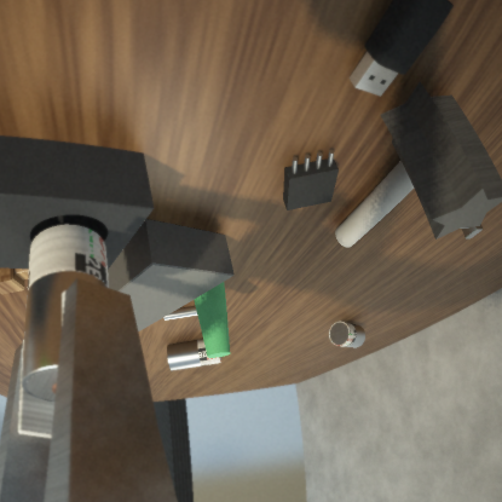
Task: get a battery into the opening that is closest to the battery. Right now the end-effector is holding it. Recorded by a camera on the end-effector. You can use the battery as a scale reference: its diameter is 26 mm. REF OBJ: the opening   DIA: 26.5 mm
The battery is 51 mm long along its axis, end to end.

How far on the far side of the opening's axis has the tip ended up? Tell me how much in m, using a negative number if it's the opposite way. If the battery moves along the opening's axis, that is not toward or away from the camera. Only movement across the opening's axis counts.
0.0048
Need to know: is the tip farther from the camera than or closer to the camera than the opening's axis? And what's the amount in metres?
0.0048 m farther
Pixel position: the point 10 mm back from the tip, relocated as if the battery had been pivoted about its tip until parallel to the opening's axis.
[69, 277]
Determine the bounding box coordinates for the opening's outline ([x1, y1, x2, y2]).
[29, 214, 108, 253]
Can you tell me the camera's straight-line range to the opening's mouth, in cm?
13.8 cm
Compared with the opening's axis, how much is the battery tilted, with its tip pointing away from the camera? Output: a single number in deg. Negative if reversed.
15.0
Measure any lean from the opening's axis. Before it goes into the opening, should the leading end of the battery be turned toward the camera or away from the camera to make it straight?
toward
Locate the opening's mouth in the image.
[69, 235]
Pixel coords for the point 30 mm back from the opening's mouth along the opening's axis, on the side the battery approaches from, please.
[73, 320]
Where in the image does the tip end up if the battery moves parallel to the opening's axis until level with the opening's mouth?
[67, 242]
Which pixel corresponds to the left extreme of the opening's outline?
[30, 237]
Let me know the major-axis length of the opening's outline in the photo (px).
78
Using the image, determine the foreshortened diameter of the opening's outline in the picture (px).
38
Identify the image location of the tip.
[68, 250]
